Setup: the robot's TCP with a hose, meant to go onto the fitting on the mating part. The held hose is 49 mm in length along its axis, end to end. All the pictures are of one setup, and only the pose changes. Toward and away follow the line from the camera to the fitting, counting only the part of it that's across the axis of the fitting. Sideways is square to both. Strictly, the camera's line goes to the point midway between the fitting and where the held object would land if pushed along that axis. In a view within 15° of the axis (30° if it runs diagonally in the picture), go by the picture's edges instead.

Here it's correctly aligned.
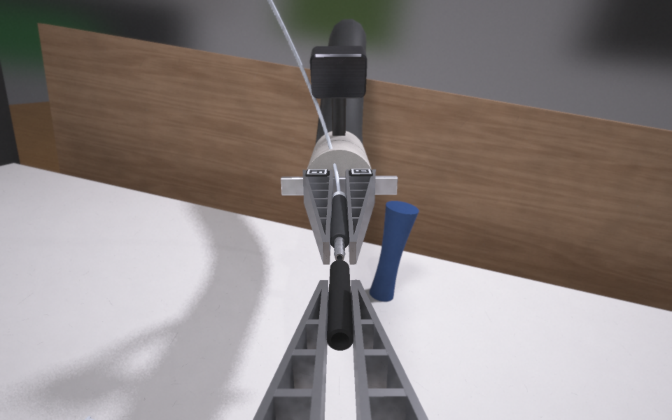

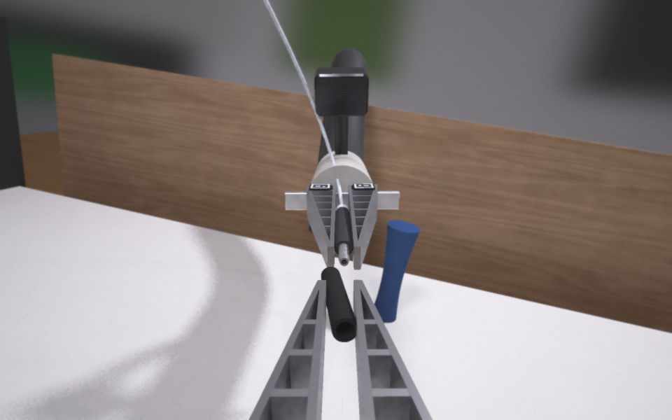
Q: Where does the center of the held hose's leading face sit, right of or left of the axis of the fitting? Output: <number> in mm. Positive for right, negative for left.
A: -6.7
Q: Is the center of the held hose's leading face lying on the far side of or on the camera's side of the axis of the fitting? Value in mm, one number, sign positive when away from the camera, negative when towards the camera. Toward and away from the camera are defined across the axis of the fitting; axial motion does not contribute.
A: 1.6
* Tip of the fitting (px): (344, 262)
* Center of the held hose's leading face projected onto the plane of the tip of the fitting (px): (331, 264)
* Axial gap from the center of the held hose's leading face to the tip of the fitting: 12.1 mm

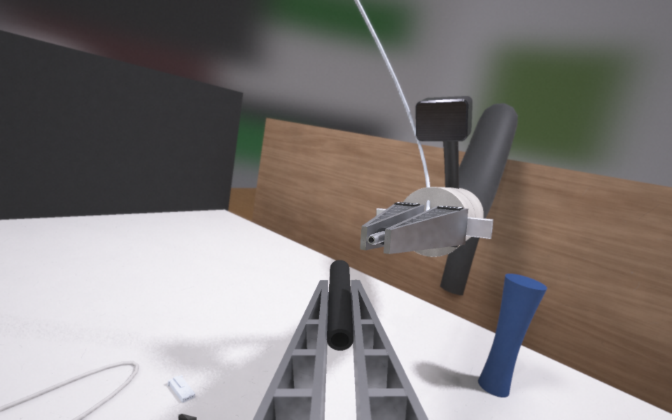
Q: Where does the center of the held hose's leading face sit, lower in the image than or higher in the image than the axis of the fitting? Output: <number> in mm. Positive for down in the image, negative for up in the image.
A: 7.8
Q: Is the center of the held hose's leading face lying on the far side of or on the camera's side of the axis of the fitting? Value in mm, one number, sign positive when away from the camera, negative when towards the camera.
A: 9.1
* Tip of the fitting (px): (371, 240)
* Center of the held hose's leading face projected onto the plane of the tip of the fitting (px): (361, 259)
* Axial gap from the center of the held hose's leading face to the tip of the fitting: 25.2 mm

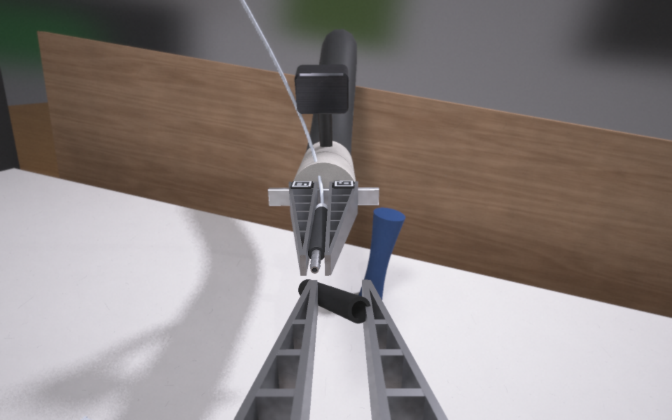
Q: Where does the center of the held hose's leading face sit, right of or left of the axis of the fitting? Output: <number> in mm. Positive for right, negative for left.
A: -2.4
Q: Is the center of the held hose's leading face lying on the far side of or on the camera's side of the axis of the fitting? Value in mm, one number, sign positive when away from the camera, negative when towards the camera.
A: -4.7
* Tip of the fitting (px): (314, 269)
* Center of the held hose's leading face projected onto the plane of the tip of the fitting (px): (311, 261)
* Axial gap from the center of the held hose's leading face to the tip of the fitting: 26.3 mm

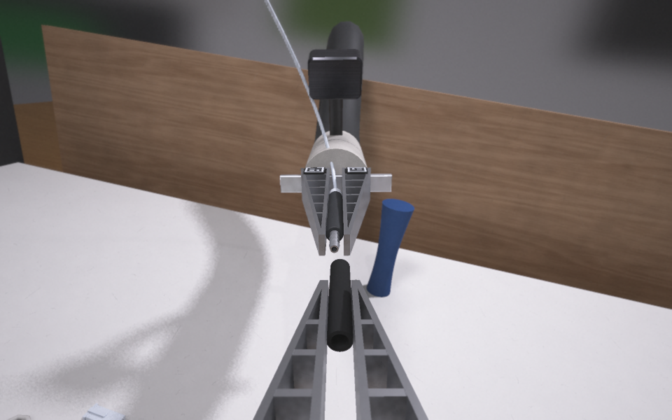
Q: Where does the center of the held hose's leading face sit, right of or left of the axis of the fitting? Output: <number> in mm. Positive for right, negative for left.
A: 3.0
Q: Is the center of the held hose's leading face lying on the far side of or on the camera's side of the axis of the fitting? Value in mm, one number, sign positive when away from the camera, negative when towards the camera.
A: -2.2
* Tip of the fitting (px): (334, 249)
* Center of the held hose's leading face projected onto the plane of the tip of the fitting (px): (339, 245)
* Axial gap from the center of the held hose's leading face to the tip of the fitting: 23.1 mm

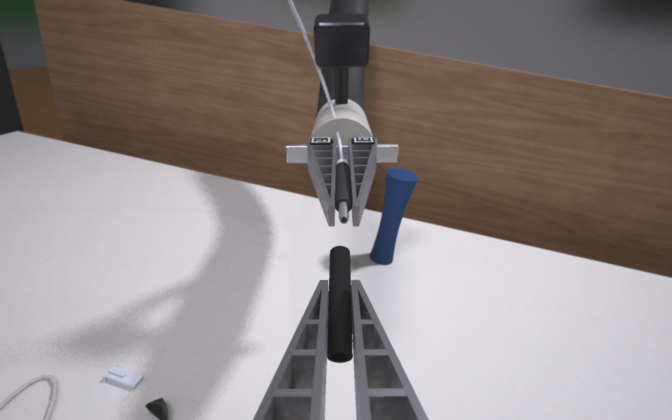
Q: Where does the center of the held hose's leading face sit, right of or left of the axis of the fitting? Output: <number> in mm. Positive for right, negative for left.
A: -2.3
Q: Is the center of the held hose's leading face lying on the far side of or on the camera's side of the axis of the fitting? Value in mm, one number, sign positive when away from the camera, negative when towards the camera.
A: -0.9
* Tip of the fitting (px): (343, 220)
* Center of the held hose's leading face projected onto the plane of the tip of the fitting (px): (339, 218)
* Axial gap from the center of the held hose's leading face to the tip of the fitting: 33.9 mm

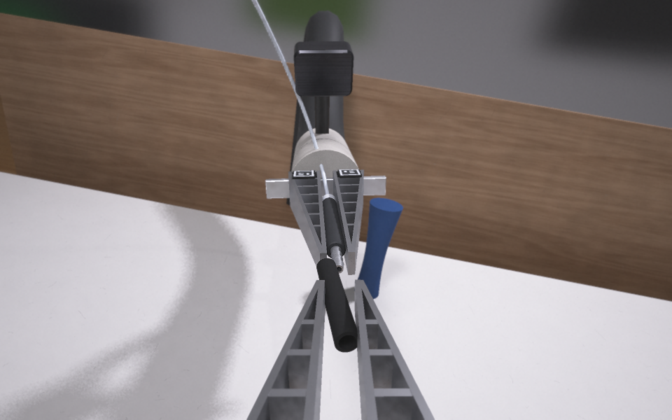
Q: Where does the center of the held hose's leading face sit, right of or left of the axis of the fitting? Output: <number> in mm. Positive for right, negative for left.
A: -5.7
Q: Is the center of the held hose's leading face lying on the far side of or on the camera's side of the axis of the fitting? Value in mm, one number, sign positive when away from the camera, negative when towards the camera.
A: -3.0
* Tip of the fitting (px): (338, 269)
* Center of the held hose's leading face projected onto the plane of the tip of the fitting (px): (326, 265)
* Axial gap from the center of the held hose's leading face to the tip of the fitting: 0.8 mm

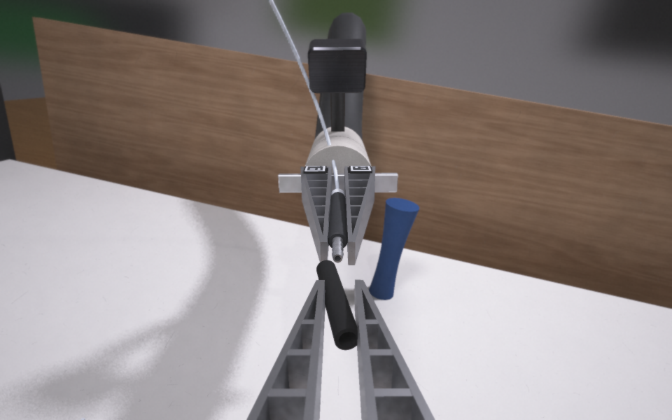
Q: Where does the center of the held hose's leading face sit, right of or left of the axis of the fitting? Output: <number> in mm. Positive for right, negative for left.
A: -5.4
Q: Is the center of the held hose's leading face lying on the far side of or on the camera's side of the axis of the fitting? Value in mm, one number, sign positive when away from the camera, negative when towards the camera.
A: 2.8
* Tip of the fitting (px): (337, 258)
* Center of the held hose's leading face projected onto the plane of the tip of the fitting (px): (326, 263)
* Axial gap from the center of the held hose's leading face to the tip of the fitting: 4.9 mm
